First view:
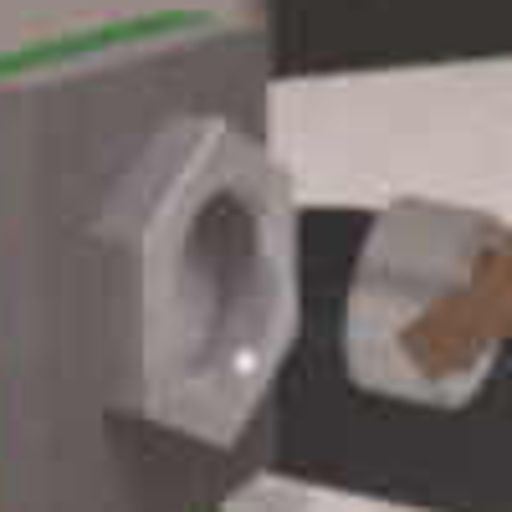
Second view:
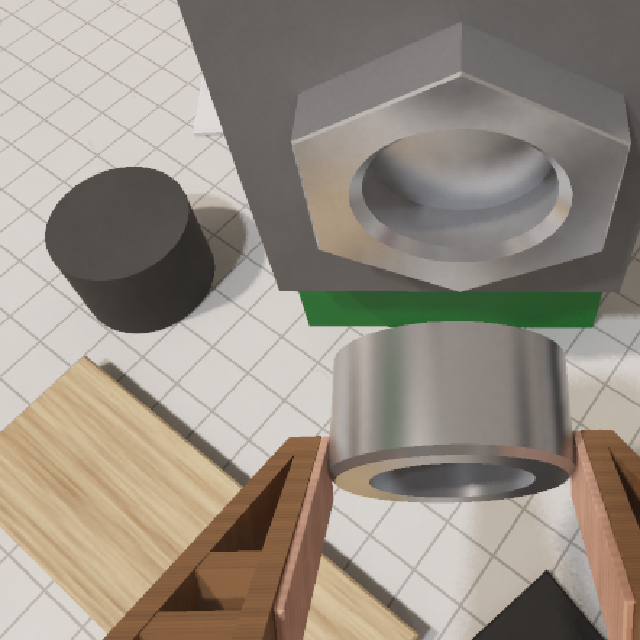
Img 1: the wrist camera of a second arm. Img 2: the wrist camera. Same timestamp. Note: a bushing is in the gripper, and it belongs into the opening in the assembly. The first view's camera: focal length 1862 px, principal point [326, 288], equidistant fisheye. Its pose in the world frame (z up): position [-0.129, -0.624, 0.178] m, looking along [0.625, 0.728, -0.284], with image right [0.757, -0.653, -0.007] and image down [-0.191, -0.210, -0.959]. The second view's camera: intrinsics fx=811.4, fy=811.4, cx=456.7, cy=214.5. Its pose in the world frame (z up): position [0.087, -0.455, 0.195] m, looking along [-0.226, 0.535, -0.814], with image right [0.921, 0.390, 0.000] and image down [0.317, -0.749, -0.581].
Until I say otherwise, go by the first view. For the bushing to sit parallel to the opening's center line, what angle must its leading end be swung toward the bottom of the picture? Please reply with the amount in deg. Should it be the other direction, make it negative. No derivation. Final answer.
5

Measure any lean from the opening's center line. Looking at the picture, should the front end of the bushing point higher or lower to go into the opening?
lower
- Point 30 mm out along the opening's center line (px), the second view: [459, 371]
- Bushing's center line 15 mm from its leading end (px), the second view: [452, 475]
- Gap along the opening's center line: 30.9 mm
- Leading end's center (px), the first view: [388, 290]
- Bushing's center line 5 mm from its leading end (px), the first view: [416, 297]
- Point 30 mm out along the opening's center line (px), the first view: [386, 311]
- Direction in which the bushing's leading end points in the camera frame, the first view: [-0.90, -0.22, 0.37]
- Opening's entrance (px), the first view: [226, 289]
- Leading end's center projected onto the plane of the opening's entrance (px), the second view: [452, 187]
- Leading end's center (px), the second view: [449, 364]
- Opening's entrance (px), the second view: [460, 202]
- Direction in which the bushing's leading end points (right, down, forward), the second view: [-0.02, -0.87, 0.49]
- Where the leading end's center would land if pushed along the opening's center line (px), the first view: [222, 268]

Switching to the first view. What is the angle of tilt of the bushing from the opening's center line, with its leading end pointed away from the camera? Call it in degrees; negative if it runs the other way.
-4

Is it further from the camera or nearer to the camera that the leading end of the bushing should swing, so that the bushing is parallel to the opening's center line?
Further

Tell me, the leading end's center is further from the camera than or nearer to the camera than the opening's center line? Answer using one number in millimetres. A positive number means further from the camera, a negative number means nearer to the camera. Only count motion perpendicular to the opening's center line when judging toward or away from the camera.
-2.6
